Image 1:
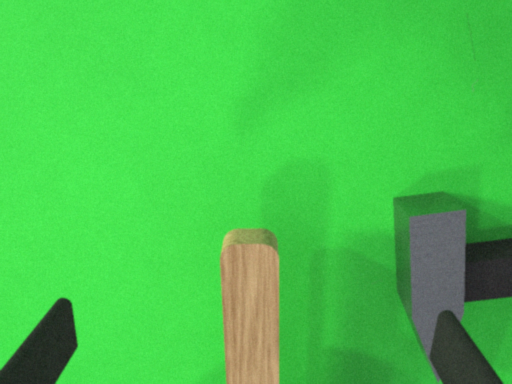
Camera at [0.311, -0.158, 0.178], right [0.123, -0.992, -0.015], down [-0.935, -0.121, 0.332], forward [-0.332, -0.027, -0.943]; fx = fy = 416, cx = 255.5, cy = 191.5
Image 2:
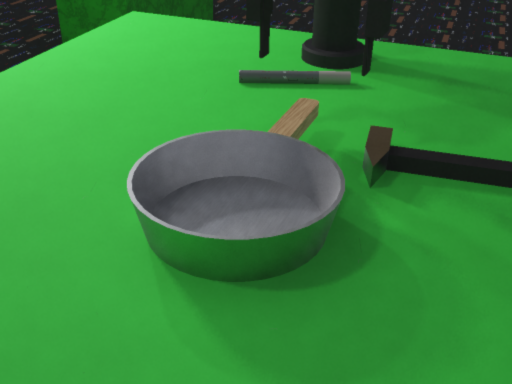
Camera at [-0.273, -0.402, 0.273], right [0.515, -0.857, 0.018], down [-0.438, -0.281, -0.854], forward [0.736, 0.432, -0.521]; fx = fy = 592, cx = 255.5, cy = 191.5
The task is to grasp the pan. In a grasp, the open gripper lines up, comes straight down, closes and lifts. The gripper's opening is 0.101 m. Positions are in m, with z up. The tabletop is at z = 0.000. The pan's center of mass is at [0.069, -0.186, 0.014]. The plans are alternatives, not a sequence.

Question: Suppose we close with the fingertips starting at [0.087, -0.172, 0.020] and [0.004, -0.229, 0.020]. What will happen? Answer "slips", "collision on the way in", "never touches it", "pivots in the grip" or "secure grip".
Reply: collision on the way in

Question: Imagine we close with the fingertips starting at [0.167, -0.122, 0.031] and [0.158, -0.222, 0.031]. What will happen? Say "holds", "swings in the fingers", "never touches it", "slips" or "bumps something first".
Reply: swings in the fingers
